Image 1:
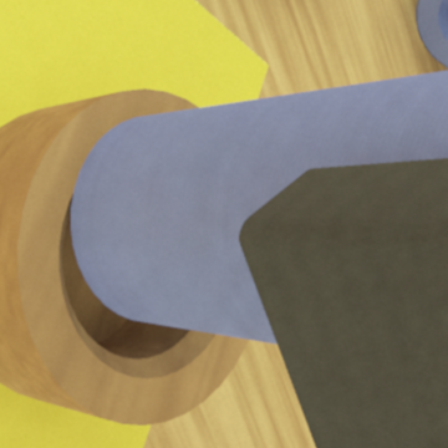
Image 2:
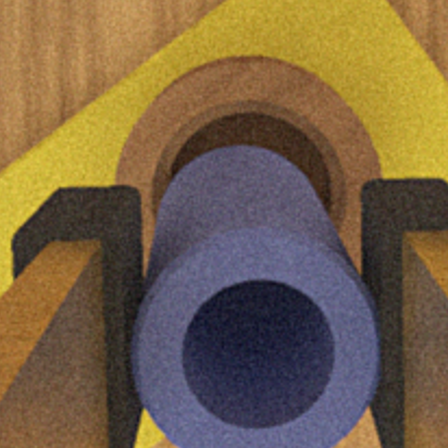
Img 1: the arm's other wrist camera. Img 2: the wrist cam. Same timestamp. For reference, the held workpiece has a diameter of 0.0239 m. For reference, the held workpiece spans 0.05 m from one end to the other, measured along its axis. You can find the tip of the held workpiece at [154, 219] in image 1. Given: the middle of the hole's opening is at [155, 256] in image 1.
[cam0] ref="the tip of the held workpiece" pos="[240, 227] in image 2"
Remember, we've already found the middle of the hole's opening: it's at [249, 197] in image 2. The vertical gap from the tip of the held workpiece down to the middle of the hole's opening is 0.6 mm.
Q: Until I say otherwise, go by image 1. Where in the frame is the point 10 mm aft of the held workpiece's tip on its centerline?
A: [218, 219]

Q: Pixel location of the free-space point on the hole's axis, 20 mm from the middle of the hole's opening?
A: [301, 261]

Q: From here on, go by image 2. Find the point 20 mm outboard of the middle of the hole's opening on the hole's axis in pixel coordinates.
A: [249, 231]

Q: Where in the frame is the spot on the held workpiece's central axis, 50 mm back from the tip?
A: [258, 353]

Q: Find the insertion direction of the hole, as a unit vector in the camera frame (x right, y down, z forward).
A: [-0.02, -0.08, 1.00]

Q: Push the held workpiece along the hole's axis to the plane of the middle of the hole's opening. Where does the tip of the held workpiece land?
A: [240, 226]

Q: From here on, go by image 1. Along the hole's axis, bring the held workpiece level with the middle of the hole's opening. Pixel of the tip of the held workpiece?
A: [150, 219]

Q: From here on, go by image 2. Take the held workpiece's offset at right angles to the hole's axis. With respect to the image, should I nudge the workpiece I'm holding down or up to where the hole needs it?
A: up

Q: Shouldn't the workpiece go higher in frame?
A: Yes

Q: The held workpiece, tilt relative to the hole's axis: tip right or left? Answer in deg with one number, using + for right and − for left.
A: -2

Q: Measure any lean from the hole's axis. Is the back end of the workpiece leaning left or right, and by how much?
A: Right, 2°

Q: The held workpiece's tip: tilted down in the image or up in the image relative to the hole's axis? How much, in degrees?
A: 0°

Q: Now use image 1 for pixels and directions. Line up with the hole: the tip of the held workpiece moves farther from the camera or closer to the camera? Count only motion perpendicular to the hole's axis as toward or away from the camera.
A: farther

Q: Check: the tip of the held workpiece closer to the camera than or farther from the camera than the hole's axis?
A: closer
